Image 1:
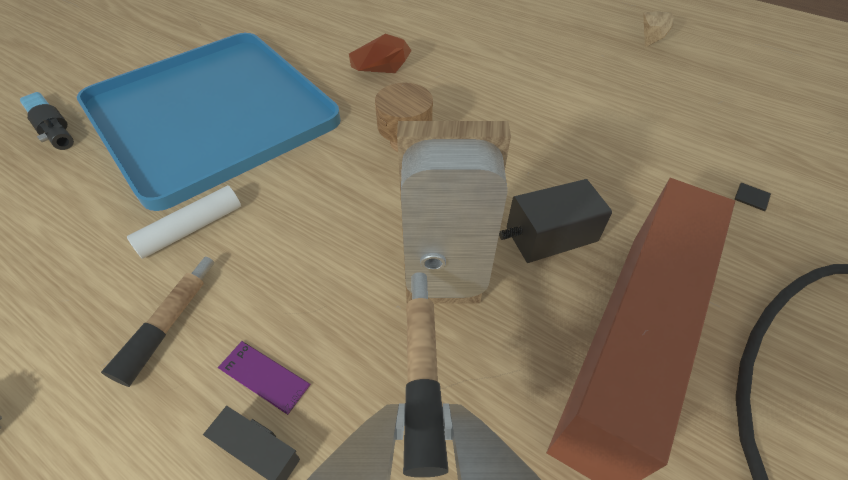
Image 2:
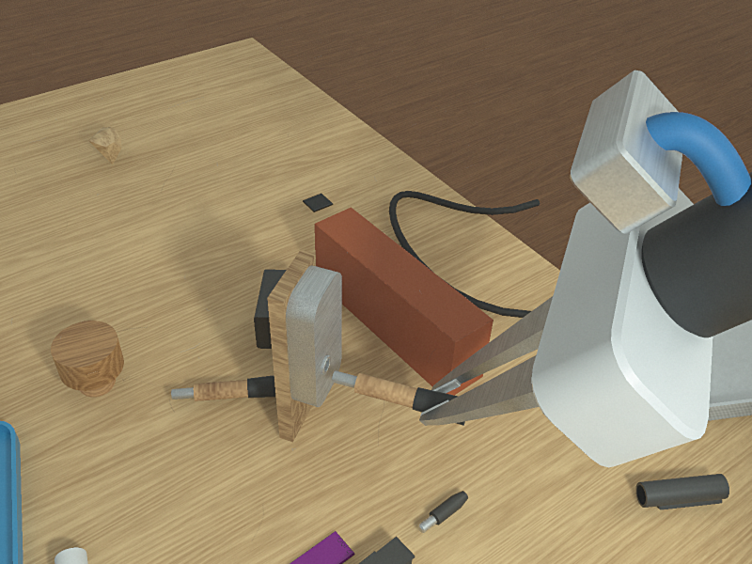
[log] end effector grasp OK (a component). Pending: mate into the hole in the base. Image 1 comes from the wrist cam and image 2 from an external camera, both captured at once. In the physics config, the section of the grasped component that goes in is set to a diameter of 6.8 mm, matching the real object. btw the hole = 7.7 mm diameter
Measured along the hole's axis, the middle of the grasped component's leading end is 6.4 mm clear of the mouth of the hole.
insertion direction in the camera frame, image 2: [-0.94, -0.25, 0.23]

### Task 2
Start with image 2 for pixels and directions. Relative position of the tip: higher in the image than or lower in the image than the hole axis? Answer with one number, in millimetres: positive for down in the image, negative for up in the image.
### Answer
4.9

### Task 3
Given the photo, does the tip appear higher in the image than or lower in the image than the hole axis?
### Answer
lower

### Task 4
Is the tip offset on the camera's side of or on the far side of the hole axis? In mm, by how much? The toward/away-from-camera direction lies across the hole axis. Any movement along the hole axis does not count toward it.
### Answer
camera's side, 3.6 mm

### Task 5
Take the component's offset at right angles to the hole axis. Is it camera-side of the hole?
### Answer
Yes.
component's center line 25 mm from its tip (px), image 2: (375, 387)
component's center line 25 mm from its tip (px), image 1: (421, 328)
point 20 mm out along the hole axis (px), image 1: (433, 303)
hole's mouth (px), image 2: (327, 365)
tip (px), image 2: (333, 376)
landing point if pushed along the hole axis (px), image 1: (419, 264)
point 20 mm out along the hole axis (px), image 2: (359, 375)
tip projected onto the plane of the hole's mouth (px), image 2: (323, 373)
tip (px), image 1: (419, 276)
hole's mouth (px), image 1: (433, 264)
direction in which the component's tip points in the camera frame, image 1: [-0.03, -0.78, 0.62]

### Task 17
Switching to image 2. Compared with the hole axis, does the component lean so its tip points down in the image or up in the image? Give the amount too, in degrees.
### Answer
down, 2 degrees

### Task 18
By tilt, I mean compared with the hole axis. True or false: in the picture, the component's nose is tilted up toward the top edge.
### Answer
False
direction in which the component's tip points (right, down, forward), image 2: [-0.95, -0.23, 0.21]
